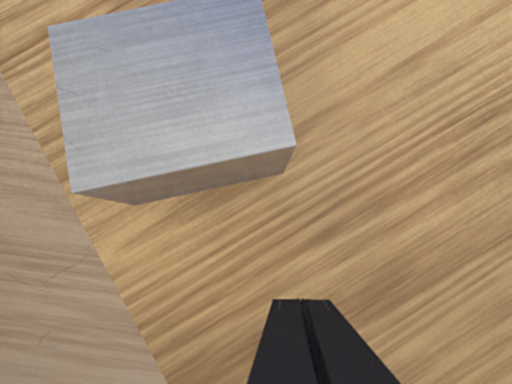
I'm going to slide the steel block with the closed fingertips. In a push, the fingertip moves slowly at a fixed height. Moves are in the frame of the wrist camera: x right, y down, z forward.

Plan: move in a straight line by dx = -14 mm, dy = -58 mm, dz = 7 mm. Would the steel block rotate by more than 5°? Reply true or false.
true
